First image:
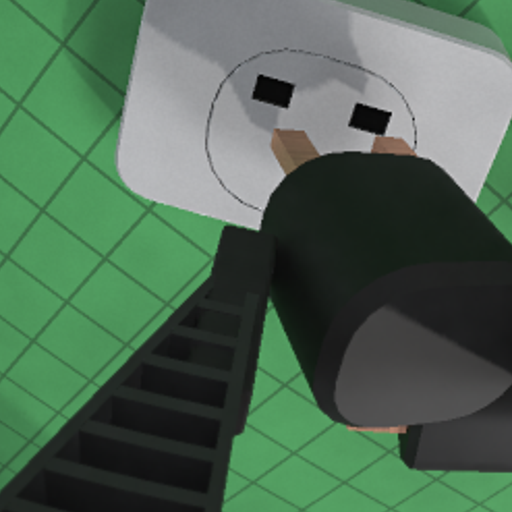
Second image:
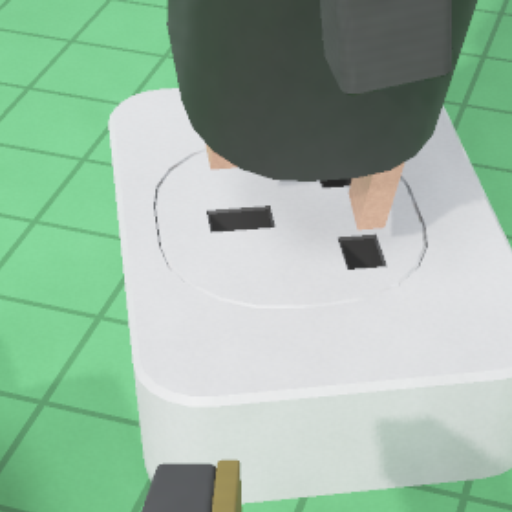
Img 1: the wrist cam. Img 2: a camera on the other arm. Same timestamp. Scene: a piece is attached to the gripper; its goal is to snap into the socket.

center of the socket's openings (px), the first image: (309, 143)
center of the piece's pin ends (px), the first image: (326, 181)
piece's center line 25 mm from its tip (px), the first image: (370, 248)
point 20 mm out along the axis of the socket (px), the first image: (303, 186)
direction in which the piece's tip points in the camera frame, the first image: [-0.37, -0.44, 0.82]
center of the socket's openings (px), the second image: (288, 215)
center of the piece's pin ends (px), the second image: (286, 154)
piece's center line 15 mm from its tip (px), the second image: (299, 78)
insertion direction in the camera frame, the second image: [-0.02, 0.65, 0.76]
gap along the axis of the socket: 13.2 mm
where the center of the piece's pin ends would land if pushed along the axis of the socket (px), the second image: (285, 233)
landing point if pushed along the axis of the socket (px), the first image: (329, 153)

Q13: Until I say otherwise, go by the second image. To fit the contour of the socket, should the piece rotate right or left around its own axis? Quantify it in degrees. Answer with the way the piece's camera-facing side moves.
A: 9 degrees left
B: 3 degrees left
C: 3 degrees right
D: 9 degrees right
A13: B

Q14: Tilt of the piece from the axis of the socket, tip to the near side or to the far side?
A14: far side

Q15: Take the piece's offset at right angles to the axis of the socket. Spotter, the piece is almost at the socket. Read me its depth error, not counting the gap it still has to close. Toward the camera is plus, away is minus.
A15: +5.0 mm

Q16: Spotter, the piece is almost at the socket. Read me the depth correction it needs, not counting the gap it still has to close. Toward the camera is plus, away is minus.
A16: -5.0 mm

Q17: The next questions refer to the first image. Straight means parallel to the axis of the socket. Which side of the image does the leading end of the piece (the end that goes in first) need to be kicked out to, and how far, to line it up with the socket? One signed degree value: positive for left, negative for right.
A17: -21°
